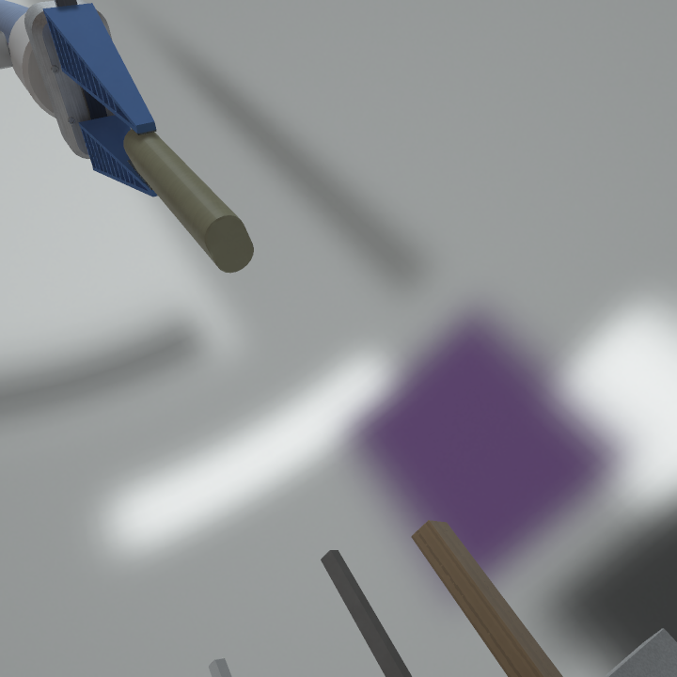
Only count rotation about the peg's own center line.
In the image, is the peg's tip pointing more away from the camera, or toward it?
toward
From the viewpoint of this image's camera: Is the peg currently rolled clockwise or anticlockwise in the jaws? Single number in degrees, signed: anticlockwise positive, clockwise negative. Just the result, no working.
16.1
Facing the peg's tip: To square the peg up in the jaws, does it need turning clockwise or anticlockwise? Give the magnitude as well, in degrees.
16.1° clockwise
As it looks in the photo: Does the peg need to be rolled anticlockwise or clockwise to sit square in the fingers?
clockwise
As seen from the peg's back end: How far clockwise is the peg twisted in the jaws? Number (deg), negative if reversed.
16.1
